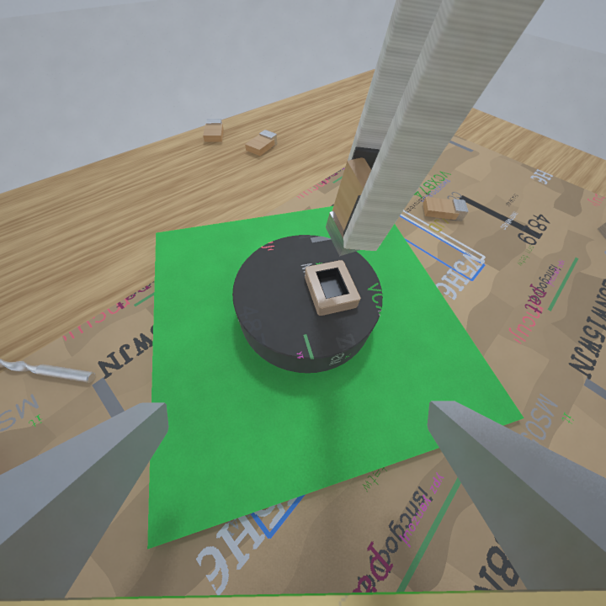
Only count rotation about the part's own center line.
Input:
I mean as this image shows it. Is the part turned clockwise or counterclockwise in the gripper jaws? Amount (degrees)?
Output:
Counterclockwise, 23.1 degrees
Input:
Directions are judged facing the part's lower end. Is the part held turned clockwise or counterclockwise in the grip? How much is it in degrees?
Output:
Clockwise, 23.1 degrees
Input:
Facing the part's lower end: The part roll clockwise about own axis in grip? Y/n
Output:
Yes
